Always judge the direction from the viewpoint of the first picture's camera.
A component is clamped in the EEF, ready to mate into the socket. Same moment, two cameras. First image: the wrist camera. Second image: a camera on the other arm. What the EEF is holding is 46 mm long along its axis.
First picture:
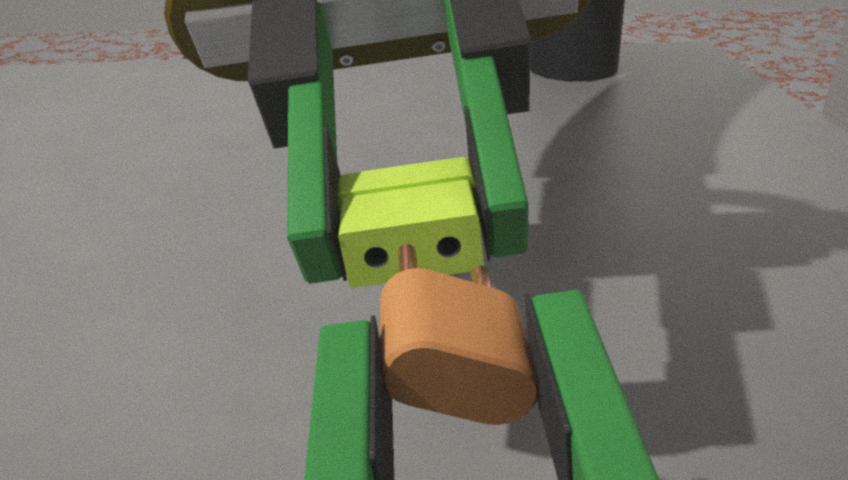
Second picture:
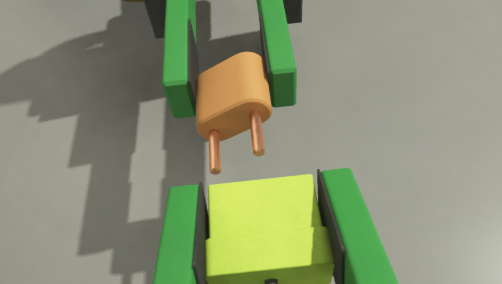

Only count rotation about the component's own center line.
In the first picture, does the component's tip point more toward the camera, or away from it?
Away
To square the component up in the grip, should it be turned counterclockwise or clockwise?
Counterclockwise
